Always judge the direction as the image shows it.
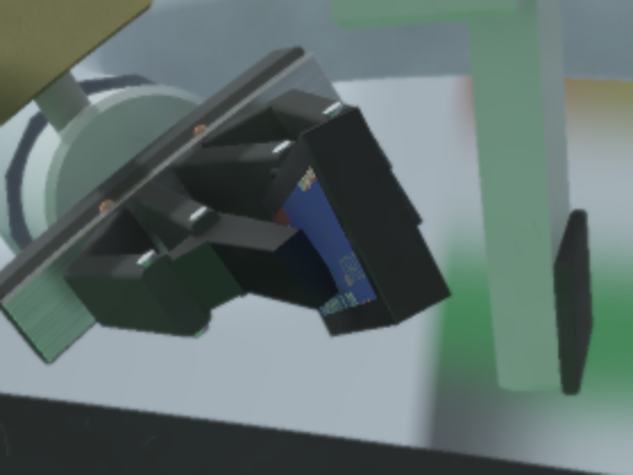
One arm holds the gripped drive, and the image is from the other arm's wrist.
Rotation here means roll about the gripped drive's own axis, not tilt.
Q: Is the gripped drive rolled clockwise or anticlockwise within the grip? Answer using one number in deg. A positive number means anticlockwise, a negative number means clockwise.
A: -12
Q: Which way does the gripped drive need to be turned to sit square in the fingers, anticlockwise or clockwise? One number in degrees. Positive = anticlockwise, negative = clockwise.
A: +12
